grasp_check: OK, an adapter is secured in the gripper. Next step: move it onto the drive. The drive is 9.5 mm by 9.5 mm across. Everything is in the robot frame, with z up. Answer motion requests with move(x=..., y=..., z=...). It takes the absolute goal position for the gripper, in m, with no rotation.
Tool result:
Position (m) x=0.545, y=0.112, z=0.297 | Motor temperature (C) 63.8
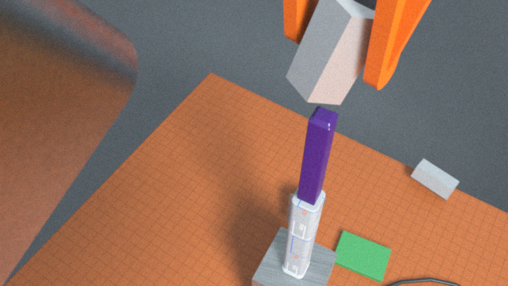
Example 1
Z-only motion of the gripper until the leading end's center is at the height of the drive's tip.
move(x=0.545, y=0.112, z=0.268)

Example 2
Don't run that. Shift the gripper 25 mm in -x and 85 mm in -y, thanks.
move(x=0.520, y=0.027, z=0.297)
